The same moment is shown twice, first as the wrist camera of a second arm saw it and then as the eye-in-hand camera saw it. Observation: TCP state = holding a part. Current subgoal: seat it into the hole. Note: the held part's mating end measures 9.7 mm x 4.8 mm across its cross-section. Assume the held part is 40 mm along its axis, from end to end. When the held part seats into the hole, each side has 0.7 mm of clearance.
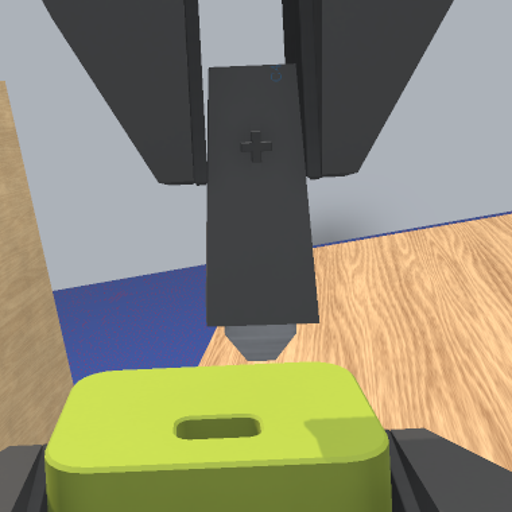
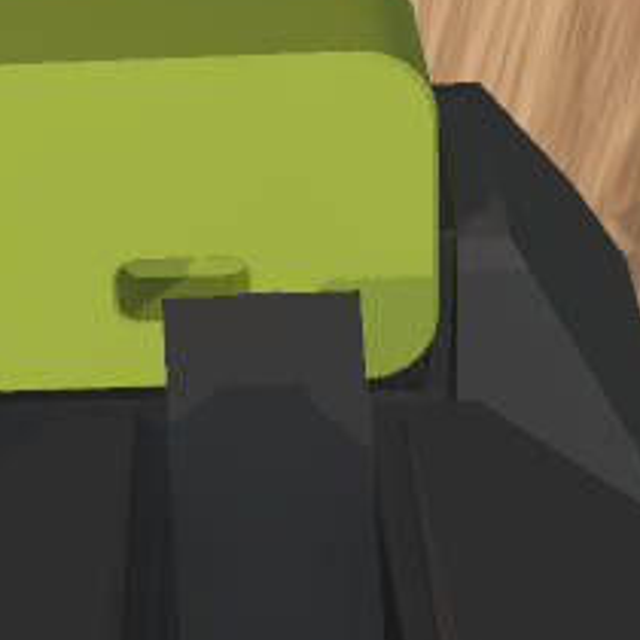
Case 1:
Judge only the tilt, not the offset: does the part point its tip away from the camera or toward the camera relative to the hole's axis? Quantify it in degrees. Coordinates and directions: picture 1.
0°
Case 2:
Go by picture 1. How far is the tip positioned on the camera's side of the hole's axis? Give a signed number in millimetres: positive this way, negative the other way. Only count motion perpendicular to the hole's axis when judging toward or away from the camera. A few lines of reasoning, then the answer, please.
Picture 1: tip at (261, 358), hole at (218, 426)
Picture 2: tip at (260, 302), hole at (183, 292)
Let g be the gap along the axis, d the offset away from picture 1's camera, and s the offset to the right in picture 1
s ≈ 6.2 mm
In picture 1 it looks 8.3 mm out along the axis: 0.91 g + 0.42 d - 0.01 s = 8.3
In picture 2 it looks 0.6 mm out along the axis: 0.6 g - 0.8 d - 0.03 s = 0.6
Solving: g = 7.2 mm, d = 4.4 mm
Final answer: -4.4
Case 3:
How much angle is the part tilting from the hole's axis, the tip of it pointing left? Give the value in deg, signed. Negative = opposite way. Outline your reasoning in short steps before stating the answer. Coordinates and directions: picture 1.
Tip at (261, 358)
30 mm back along its center line: (252, 139)
If it were straight, that would be at (249, 139)
The difference has a component of 3.1 px right
At about 7.4 px/mm, that's 3.1 / 7.4 = 0.4 mm
Its back end leans asin(0.4 / 30) = 1° that way, so its tip points left
Final answer: +1
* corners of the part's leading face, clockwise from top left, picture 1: (245, 356), (275, 355), (276, 360), (246, 361)
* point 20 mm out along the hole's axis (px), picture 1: (210, 275)
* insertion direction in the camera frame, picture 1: [0.05, 1.00, 0.03]
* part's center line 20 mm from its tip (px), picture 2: (271, 492)
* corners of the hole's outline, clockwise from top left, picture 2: (114, 263), (248, 259), (251, 320), (119, 325)
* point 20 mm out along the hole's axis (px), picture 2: (178, 467)
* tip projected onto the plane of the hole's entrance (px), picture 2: (258, 247)
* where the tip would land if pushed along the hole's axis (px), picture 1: (263, 410)
